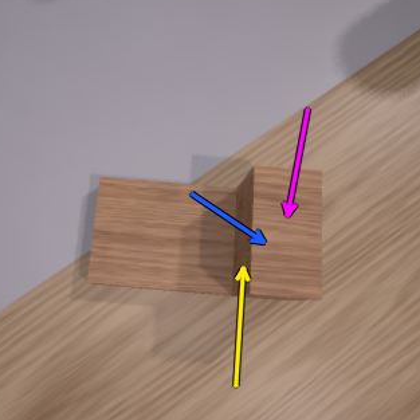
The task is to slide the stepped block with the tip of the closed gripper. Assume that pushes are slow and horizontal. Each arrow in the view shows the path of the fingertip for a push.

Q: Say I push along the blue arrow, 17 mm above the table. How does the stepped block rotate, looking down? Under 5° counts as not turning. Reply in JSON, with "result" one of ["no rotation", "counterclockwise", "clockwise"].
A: {"result": "clockwise"}
